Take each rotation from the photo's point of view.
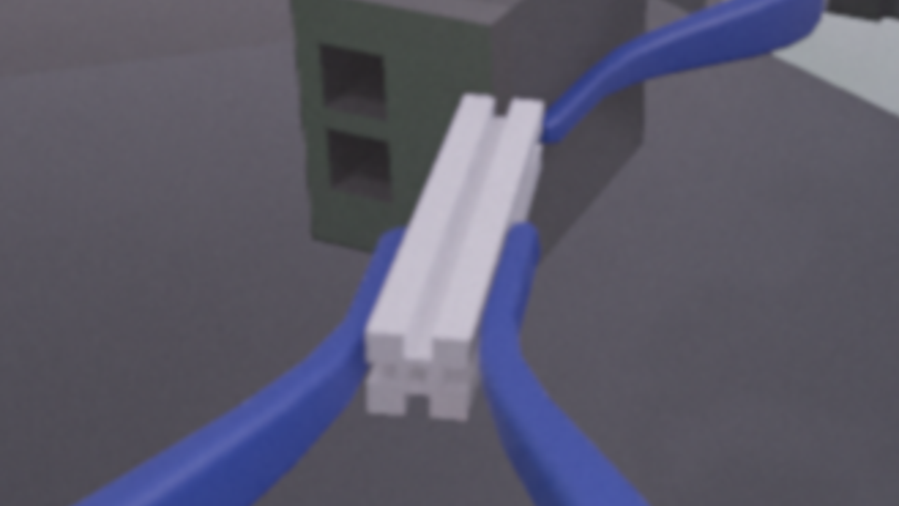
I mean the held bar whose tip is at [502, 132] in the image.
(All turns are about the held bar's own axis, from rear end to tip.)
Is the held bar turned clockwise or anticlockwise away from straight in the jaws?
clockwise

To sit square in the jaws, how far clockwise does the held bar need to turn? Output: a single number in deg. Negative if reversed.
-9
